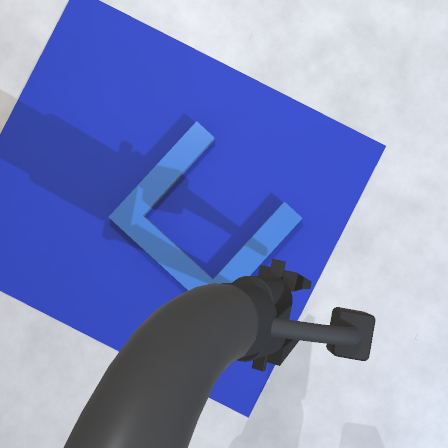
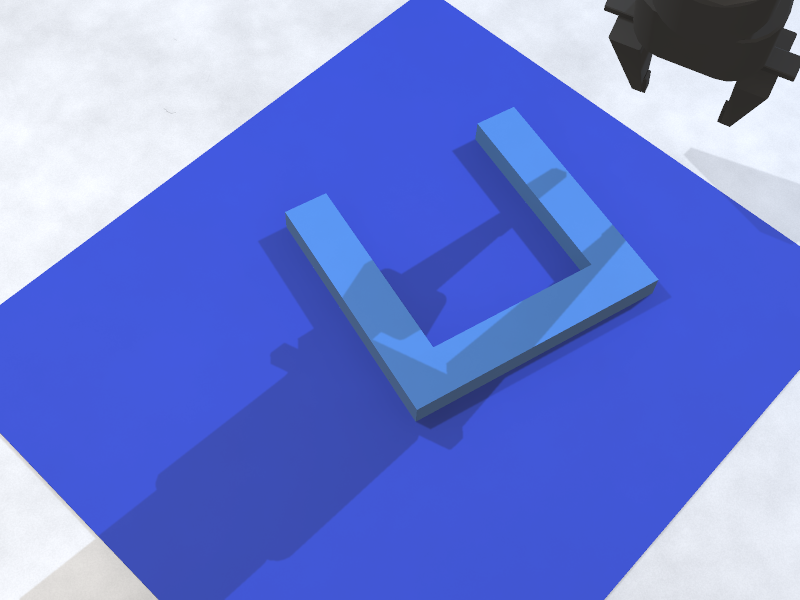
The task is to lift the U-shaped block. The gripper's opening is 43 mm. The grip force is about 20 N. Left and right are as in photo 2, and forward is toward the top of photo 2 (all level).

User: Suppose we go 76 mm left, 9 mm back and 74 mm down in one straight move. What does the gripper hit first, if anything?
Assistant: The U-shaped block
